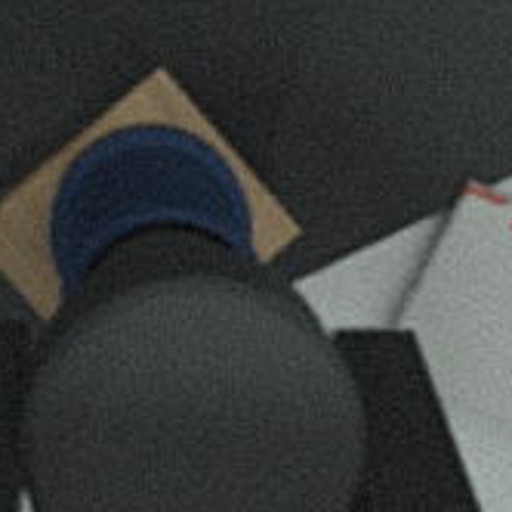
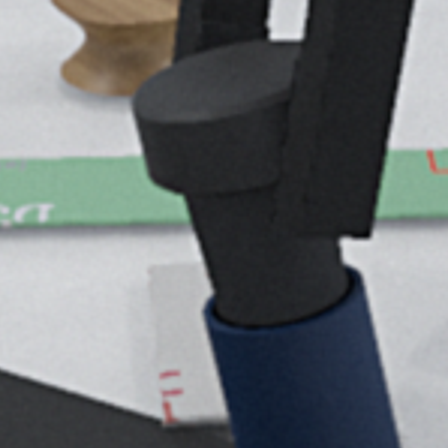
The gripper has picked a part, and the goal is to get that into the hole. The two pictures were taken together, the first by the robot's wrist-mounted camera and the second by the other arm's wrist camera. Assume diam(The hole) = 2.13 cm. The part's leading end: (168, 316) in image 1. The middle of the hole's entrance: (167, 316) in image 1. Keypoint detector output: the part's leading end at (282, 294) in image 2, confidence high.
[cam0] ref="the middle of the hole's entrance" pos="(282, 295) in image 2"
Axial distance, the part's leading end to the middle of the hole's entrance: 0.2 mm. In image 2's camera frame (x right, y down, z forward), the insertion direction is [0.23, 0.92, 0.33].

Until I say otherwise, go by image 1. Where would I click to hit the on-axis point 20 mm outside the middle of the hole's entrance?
(180, 387)
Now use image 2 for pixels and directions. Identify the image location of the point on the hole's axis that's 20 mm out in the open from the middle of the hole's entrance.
(252, 168)
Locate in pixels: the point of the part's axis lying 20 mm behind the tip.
(252, 166)
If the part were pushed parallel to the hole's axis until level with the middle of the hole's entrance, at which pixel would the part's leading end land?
(282, 295)
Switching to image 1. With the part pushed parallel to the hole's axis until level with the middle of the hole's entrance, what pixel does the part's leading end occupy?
(168, 316)
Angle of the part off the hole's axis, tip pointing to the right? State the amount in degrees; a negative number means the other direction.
0.0
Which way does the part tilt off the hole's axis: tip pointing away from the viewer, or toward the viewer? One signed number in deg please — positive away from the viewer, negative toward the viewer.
-0.1
